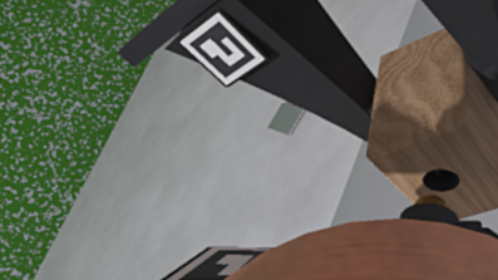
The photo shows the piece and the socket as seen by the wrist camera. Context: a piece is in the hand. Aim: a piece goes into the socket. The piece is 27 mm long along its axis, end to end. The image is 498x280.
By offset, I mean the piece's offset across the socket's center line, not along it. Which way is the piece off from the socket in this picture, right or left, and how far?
Left, 2 mm
